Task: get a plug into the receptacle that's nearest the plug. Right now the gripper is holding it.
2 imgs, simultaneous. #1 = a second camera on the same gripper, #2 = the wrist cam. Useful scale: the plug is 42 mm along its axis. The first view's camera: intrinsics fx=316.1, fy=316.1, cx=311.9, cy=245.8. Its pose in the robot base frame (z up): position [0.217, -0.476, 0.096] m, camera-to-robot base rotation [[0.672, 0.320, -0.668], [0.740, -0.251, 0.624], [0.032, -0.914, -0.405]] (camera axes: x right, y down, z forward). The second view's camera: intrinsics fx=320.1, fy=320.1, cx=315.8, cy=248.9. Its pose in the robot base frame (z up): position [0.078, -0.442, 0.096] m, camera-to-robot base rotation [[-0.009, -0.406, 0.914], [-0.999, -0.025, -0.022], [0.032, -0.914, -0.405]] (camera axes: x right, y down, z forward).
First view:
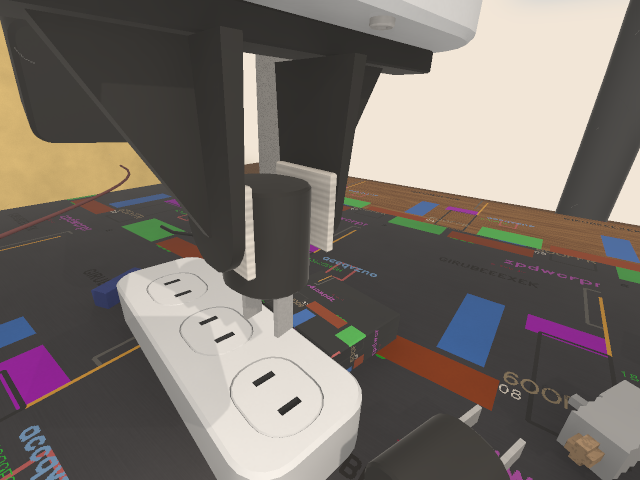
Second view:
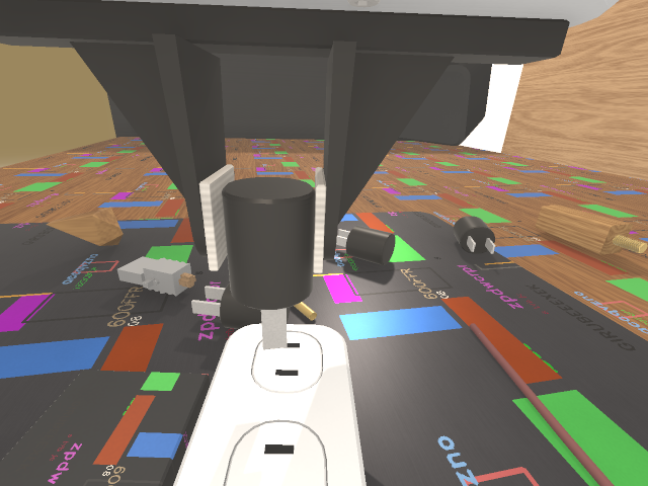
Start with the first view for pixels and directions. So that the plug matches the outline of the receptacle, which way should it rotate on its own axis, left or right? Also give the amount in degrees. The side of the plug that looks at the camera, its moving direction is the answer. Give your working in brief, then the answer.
Across its leading end, its midline runs from (260, 328) to (275, 318)
Matched to the receptacle, that would run from (258, 327) to (276, 319)
So it's rolled about 10° right
Answer: 10° left
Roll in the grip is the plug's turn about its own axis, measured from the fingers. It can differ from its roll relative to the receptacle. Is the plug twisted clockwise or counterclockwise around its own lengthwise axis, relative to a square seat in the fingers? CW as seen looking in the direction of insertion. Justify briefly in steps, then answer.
Across its leading end, its midline runs from (260, 328) to (275, 318)
Square in the fingers, that would run from (258, 327) to (276, 319)
So it's rolled about 10° counterclockwise
Answer: Counterclockwise
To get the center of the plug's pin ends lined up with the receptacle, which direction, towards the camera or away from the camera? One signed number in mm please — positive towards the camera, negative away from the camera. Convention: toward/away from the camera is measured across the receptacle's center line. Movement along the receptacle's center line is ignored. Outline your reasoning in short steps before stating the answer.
The first view: leading end at (267, 323), receptacle at (276, 391)
The second view: leading end at (273, 332), receptacle at (288, 358)
Let g be the gap along the axis, d the offset away from the first view's camera, and s the offset to the right in the first view
s ≈ -2.0 mm
In the first view it looks 18.6 mm out along the axis: 0.66 g + 0.75 d + 0.01 s = 18.6
In the second view it looks 7.1 mm out along the axis: 0.73 g - 0.53 d + 0.42 s = 7.1
Solving: g = 17.6 mm, d = 9.3 mm
Answer: 9.3
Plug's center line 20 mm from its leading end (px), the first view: (265, 263)
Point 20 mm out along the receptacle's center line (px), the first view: (275, 337)
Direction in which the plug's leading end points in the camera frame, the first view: [-0.03, 0.91, 0.41]
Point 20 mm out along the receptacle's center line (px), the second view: (288, 308)
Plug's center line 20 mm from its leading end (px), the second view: (271, 270)
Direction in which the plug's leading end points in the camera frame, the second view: [-0.03, 0.91, 0.41]
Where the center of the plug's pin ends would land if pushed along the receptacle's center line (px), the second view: (274, 378)
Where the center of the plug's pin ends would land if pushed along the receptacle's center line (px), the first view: (269, 368)
